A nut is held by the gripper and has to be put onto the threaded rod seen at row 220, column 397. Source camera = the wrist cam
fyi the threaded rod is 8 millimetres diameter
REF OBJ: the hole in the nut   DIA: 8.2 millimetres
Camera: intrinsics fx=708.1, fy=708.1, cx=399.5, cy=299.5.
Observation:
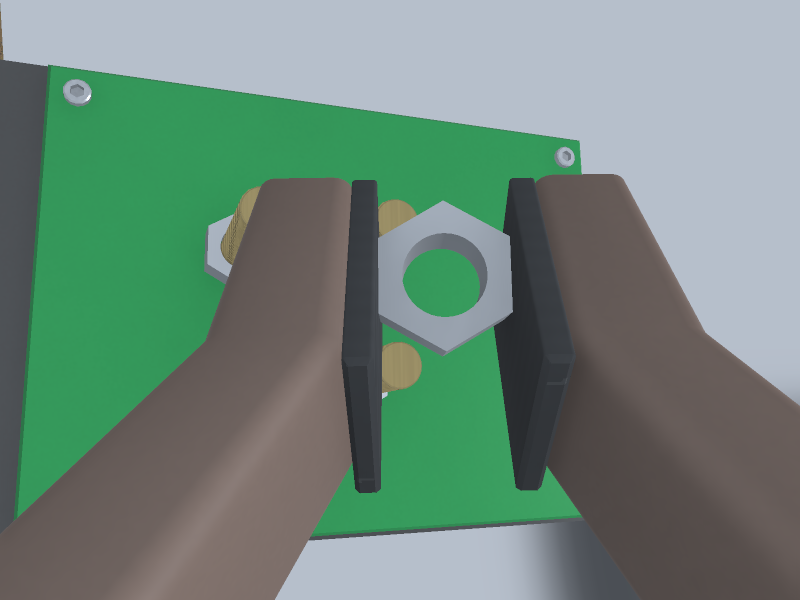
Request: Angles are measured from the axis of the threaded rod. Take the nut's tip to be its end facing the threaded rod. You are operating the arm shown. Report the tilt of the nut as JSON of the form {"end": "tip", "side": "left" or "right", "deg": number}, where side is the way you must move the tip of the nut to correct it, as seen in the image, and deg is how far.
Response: {"end": "tip", "side": "left", "deg": 20.3}

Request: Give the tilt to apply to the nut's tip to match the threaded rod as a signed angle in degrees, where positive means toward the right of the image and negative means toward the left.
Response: -20.3°

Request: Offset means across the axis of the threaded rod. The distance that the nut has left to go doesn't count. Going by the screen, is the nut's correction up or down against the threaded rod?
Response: The correction is up on the screen.

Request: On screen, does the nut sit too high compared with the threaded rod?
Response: No

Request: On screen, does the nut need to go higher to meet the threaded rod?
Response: Yes

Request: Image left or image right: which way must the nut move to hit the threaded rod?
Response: Image right
